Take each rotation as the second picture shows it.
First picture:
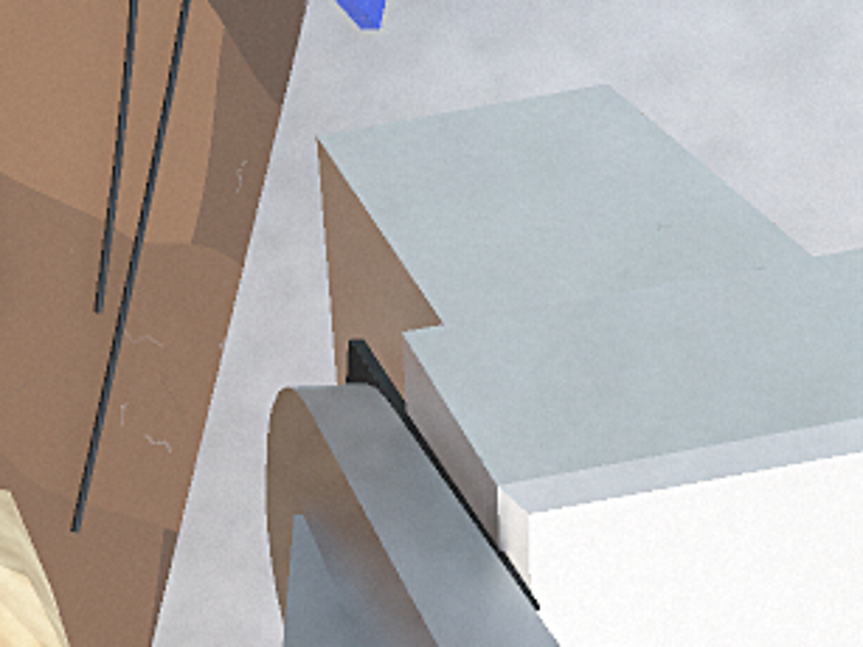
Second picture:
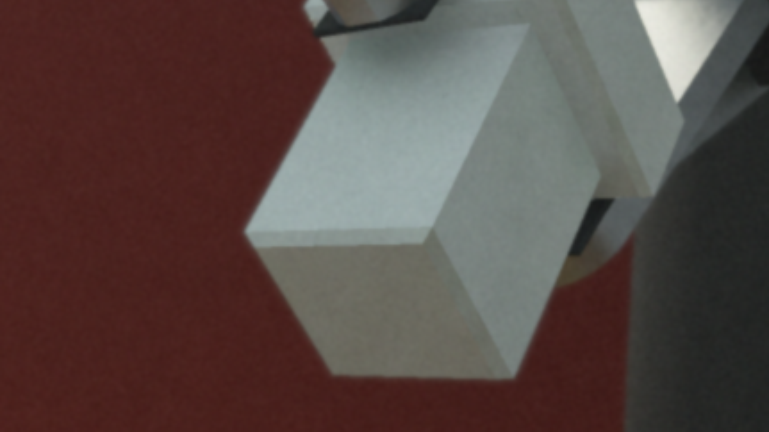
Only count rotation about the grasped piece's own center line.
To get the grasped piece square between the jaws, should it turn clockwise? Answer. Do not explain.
no
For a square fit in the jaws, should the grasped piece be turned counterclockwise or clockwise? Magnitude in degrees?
counterclockwise, 9°
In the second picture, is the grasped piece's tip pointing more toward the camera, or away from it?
toward
